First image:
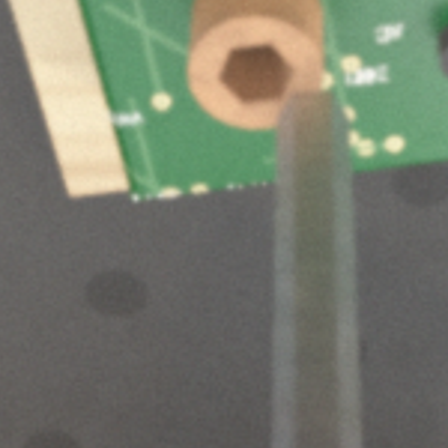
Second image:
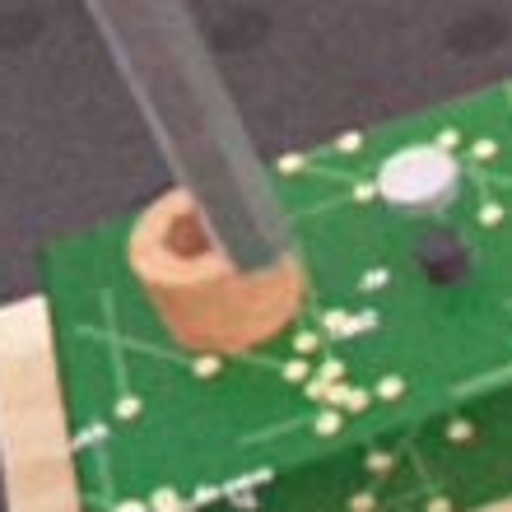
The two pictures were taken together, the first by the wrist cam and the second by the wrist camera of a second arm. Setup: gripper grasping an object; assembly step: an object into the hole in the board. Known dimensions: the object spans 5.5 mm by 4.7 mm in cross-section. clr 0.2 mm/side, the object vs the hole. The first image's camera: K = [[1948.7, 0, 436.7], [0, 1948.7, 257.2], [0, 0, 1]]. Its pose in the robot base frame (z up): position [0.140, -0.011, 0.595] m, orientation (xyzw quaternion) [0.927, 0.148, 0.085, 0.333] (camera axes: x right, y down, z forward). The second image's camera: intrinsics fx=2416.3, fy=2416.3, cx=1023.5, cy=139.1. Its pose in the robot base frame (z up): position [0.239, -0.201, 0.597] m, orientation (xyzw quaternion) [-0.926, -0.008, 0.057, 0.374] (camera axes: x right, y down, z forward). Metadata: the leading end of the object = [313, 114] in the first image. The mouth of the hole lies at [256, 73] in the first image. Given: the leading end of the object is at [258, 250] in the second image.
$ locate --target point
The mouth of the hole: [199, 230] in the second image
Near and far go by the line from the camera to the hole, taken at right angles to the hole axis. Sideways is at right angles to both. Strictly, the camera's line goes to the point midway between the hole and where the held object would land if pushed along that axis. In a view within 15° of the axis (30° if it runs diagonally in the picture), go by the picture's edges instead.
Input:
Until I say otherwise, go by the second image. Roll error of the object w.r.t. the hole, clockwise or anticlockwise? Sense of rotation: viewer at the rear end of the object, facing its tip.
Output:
Clockwise
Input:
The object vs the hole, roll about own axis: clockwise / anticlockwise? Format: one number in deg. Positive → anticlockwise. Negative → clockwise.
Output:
-8
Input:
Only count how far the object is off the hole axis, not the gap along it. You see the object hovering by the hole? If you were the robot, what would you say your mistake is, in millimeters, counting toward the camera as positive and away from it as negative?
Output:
+5 mm
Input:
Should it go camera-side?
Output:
No.
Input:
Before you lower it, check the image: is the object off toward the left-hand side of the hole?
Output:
No
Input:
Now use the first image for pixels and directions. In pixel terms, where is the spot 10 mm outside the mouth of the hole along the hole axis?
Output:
[254, 155]
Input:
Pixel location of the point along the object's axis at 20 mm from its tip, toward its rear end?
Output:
[315, 288]
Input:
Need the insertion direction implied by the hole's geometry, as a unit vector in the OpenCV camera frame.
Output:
[-0.06, -0.64, 0.76]
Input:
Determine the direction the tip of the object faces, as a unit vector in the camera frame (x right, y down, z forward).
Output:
[-0.06, -0.64, 0.77]
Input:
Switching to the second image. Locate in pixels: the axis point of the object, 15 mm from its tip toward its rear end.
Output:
[183, 98]
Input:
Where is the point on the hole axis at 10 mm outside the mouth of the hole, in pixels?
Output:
[148, 132]
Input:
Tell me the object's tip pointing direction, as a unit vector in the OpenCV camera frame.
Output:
[0.10, 0.70, 0.71]
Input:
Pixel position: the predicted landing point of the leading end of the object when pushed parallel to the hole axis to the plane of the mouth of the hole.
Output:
[258, 251]
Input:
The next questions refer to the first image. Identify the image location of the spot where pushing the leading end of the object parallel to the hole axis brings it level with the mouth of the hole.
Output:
[313, 112]
